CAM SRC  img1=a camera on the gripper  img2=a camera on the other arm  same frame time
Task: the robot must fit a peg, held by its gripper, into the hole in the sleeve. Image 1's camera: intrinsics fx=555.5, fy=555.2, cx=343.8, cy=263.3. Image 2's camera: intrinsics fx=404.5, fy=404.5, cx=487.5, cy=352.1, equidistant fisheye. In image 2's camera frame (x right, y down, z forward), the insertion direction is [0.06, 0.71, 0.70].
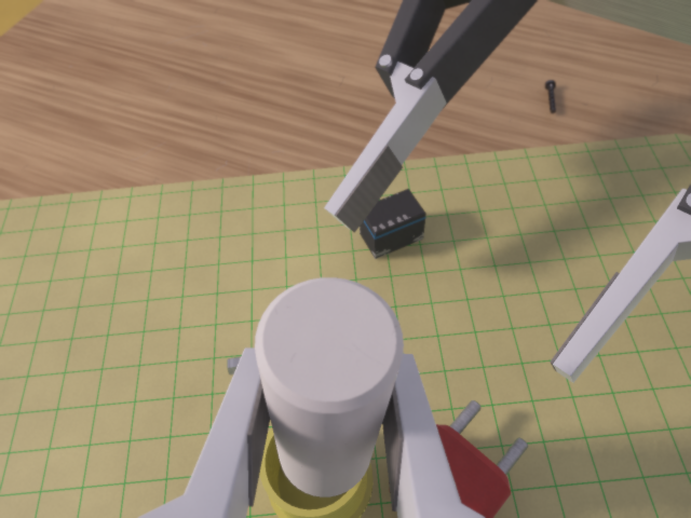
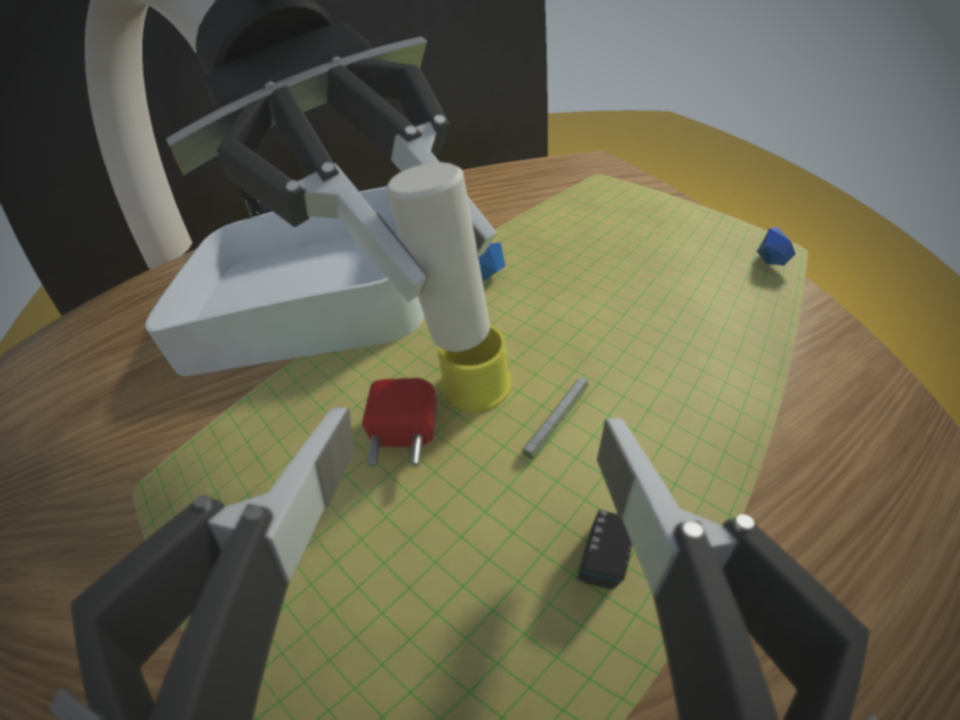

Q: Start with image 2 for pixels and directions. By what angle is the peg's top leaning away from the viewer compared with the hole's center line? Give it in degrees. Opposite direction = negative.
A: -3

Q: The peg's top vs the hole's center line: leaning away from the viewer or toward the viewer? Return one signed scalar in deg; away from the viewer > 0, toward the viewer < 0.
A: -3

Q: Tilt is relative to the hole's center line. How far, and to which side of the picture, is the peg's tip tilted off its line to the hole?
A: 4° to the right

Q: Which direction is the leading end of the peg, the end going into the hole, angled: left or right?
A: right

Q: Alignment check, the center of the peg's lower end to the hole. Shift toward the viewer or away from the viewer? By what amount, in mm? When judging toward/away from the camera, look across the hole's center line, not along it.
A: 3.0 mm away

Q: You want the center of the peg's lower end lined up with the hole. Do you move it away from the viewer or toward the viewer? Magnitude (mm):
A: 3.0 mm away
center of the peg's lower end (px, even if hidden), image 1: (325, 449)
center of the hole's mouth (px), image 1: (311, 458)
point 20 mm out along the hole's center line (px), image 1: (304, 440)
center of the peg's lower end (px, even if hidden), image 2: (460, 331)
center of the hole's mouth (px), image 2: (471, 343)
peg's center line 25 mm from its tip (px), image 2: (449, 287)
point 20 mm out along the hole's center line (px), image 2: (466, 310)
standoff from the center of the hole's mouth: 11.2 mm
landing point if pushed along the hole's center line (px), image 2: (463, 349)
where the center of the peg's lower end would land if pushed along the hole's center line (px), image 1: (328, 458)
